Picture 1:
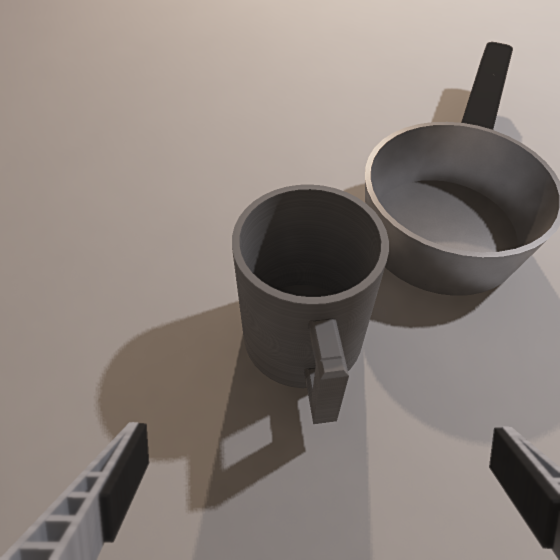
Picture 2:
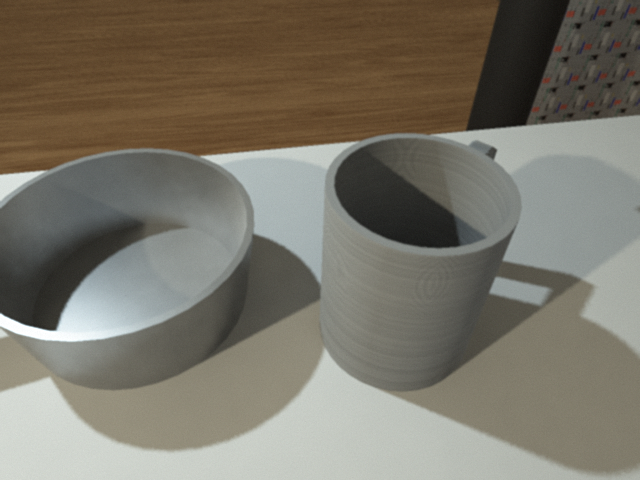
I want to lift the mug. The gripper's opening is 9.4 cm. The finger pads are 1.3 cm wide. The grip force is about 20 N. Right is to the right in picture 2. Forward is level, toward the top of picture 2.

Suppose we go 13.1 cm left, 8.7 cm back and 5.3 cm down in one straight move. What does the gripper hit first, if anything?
The mug
